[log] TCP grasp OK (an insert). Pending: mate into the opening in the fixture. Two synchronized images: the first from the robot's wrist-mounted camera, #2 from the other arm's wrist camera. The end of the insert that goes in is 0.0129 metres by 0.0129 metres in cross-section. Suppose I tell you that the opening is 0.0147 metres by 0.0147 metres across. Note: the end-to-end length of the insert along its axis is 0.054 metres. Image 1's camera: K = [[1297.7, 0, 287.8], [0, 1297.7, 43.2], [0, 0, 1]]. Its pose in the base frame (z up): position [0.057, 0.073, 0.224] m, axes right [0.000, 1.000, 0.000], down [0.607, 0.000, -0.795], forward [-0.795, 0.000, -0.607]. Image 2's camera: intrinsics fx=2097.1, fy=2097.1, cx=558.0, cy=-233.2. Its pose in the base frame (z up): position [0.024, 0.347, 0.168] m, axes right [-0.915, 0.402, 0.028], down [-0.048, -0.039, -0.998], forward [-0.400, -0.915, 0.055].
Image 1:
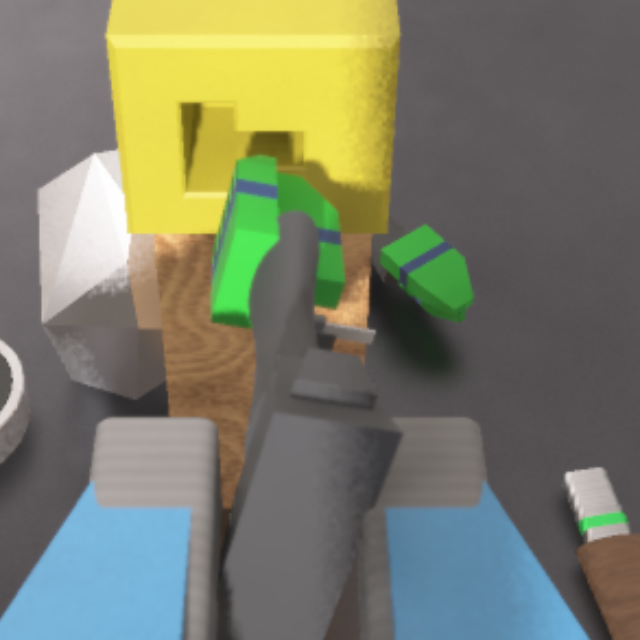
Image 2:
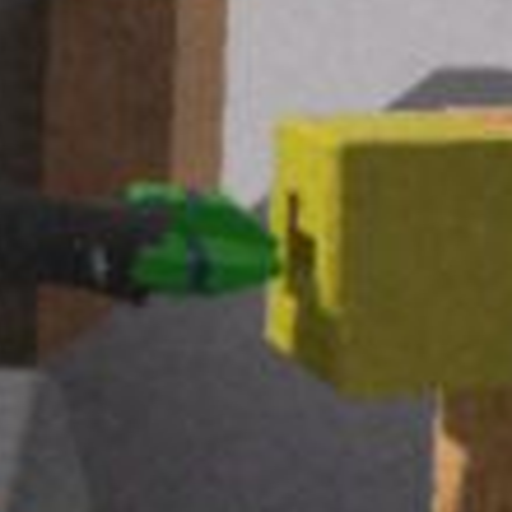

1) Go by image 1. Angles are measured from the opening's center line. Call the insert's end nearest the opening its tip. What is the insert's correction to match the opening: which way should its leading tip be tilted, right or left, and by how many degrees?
Right, 1.5 degrees
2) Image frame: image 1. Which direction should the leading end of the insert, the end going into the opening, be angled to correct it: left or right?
right
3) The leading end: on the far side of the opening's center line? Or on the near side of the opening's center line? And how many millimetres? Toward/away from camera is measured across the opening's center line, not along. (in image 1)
0 mm
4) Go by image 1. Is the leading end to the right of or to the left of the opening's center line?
right
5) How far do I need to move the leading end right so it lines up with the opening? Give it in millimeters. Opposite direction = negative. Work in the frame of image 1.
-4
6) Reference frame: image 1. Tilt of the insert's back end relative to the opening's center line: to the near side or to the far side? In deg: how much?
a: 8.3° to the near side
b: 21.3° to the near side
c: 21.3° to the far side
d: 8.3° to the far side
a
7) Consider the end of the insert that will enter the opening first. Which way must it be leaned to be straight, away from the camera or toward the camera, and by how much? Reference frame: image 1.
Toward the camera, 8.3°
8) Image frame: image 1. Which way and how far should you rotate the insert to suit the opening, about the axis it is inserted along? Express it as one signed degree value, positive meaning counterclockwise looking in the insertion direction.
+13.8°
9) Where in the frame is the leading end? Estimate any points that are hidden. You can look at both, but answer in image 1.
(277,178)
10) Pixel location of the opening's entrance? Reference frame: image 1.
(243,151)
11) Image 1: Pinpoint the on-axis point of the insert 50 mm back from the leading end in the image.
(291,511)
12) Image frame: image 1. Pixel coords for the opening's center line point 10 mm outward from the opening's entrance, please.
(240,208)
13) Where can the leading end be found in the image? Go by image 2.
(277,263)
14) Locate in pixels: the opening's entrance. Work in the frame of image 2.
(298,252)
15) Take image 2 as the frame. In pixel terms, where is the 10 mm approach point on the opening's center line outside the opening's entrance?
(227,255)
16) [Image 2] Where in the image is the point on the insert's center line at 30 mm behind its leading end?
(55,241)
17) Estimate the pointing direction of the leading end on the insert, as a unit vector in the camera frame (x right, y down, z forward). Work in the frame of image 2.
[0.89, 0.19, 0.42]
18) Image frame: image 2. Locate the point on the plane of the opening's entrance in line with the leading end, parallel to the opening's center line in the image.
(307,261)
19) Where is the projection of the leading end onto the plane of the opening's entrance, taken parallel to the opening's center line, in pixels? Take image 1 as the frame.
(278,154)
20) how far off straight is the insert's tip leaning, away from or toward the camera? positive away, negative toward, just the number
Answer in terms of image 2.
+3.3°
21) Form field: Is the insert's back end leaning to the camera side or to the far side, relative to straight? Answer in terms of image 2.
The back end leans 3.3° to the camera side.
